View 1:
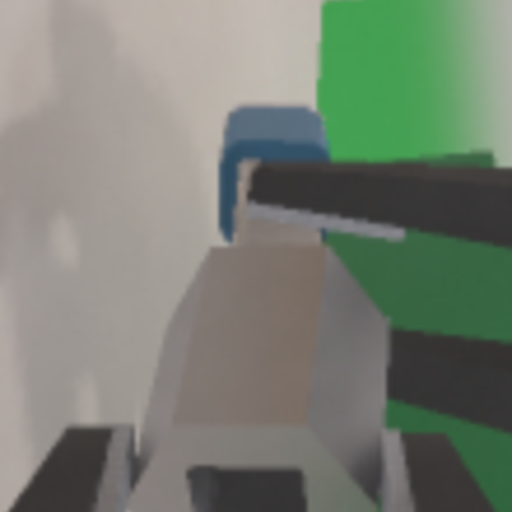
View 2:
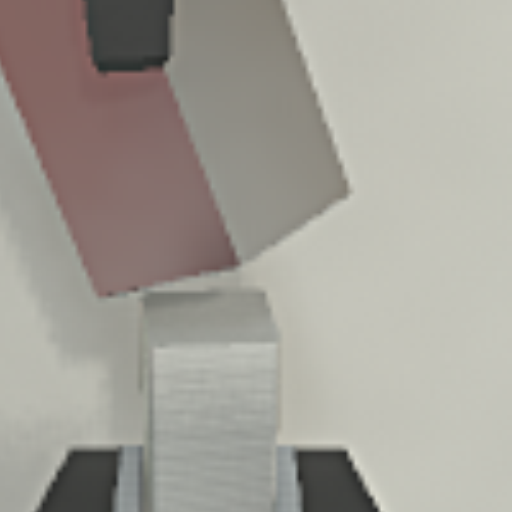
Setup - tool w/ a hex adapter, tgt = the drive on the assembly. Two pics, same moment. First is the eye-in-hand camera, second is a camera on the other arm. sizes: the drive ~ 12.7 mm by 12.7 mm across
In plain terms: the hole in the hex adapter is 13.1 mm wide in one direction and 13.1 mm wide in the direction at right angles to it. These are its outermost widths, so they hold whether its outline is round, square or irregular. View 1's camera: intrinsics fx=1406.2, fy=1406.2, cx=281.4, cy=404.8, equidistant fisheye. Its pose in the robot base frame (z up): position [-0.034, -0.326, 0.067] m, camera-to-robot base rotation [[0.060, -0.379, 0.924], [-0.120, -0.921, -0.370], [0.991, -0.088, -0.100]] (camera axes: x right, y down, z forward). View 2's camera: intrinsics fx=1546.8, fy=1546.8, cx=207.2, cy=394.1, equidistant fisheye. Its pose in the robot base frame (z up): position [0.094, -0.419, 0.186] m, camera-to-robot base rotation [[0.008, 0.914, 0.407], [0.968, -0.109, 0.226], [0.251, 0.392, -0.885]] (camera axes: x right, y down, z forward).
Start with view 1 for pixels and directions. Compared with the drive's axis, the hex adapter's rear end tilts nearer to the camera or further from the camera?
Further
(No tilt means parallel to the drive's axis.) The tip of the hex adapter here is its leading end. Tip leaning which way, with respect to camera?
Toward the camera.
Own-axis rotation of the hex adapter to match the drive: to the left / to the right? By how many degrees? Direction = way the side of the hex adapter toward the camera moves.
Right, 5°
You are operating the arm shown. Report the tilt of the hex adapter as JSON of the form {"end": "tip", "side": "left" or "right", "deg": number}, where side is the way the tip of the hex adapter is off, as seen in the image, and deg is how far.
{"end": "tip", "side": "right", "deg": 6}
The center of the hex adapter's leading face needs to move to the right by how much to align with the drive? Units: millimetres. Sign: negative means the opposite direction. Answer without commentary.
0
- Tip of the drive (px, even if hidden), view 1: (276, 302)
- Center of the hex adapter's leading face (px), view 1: (277, 323)
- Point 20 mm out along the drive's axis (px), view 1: (277, 351)
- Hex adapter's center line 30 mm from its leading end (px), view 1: (252, 486)
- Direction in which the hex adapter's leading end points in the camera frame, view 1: [0.09, -0.67, 0.74]
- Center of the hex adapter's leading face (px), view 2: (211, 227)
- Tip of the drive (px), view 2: (209, 316)
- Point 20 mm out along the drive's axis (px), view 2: (211, 123)
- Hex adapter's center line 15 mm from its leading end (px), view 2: (156, 84)
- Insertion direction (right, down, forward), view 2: [-0.01, 0.88, 0.47]
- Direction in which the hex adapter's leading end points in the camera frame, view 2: [0.35, 0.85, 0.39]
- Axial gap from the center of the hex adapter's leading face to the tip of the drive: 9 mm
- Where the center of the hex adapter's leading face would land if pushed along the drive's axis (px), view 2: (210, 316)
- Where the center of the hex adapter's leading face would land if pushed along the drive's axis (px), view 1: (277, 301)
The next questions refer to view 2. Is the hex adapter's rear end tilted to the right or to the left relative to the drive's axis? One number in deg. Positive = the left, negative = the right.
21
